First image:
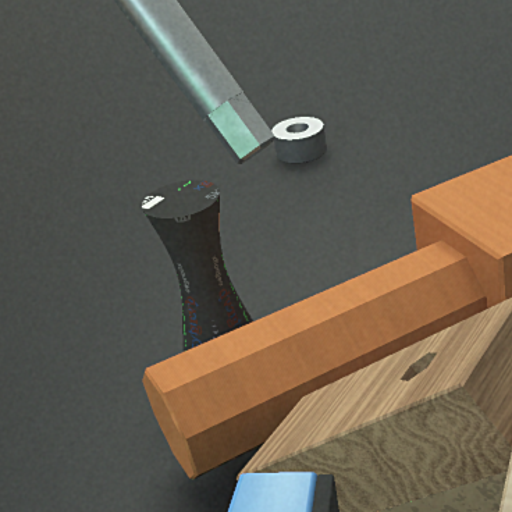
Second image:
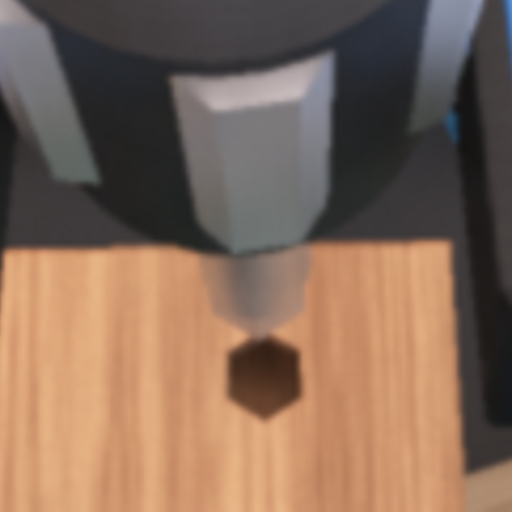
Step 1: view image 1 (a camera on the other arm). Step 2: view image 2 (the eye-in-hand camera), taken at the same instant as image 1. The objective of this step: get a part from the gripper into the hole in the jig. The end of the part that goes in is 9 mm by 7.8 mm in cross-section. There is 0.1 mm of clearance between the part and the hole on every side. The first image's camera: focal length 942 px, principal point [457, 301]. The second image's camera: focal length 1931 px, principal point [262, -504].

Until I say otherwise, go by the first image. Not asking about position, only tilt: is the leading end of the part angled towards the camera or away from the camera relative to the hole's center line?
Towards

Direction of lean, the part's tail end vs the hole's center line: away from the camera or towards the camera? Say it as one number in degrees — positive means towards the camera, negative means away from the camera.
-3

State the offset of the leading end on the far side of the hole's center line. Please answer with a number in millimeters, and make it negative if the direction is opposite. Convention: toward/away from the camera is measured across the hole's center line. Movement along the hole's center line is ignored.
2.2

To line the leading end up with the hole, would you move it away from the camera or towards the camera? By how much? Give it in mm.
Towards, 2.2 mm

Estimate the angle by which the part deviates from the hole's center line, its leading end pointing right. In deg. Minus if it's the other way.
-3

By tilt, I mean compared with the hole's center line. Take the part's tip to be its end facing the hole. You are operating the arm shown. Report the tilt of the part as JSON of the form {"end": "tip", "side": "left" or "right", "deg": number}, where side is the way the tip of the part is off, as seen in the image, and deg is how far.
{"end": "tip", "side": "left", "deg": 3}
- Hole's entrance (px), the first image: [418, 366]
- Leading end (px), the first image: [257, 152]
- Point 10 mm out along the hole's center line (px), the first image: [386, 327]
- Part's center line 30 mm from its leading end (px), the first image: [154, 12]
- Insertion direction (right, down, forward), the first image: [0.61, 0.76, 0.24]
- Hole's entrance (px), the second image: [264, 374]
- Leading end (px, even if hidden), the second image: [257, 286]
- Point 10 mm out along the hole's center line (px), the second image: [263, 367]
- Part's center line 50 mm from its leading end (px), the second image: [243, 123]
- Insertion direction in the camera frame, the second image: [0.01, 0.48, 0.88]
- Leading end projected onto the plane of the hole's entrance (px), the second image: [264, 342]
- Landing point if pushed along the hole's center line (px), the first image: [426, 356]
